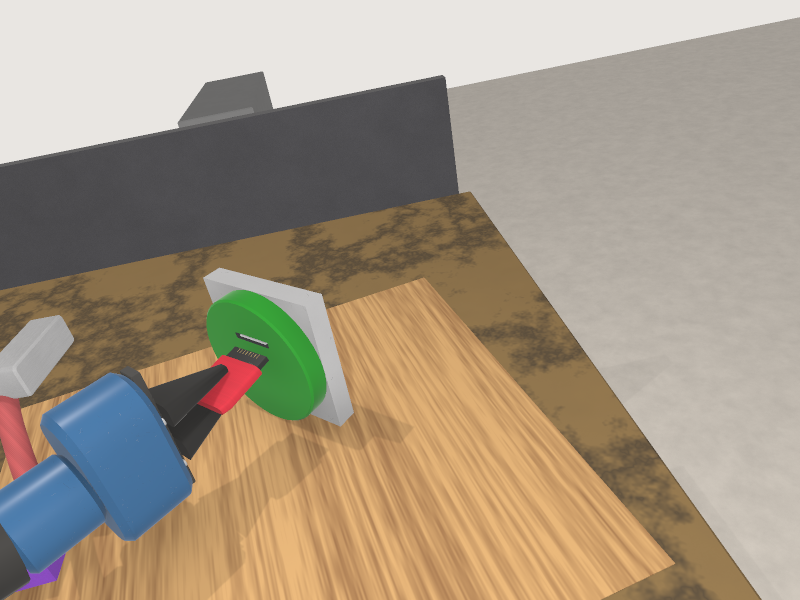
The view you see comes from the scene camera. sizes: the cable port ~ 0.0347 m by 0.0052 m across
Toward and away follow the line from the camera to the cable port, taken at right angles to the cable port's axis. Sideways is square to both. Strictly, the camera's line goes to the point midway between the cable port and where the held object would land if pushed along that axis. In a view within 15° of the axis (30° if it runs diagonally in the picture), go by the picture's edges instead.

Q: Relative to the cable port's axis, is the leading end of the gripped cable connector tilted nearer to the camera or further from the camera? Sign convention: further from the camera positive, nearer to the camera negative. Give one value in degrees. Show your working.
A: Leading end at (251, 353)
30 mm back along its center line: (222, 384)
If it were straight, that would be at (218, 378)
The difference has a component of 1.9 px further from the camera
At about 0.6 px/mm, that's 1.9 / 0.6 = 3.2 mm
Its back end leans asin(3.2 / 30) = 6° that way, so its leading end points nearer to the camera
Answer: -6
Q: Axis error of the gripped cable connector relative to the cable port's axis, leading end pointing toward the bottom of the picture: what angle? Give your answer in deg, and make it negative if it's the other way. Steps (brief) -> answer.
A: Leading end at (251, 353)
30 mm back along its center line: (222, 384)
If it were straight, that would be at (218, 378)
The difference has a component of 7.3 px toward the bottom of the picture
At about 1.49 px/mm, that's 7.3 / 1.49 = 4.9 mm
Its back end leans asin(4.9 / 30) = 9° that way, so its leading end points toward the top of the picture
Answer: -9
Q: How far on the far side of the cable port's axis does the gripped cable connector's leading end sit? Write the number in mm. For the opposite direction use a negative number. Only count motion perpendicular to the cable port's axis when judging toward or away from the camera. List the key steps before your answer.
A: Leading end at (251, 353), cable port at (251, 340)
Gap along the axis ≈ 8.7 mm
Pushed straight in, it lands at (260, 346)
Its miss has a component of 3.1 px nearer to the camera
Scale that way ≈ 0.65 px/mm
Offset = 3.1 / 0.65 = 4.8 mm
Answer: -4.8
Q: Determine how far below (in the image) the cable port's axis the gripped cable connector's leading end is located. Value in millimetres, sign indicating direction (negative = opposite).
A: 7.2
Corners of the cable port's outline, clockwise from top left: (234, 331), (267, 343), (269, 348), (237, 337)
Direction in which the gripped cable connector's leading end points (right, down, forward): [0.52, -0.66, 0.54]
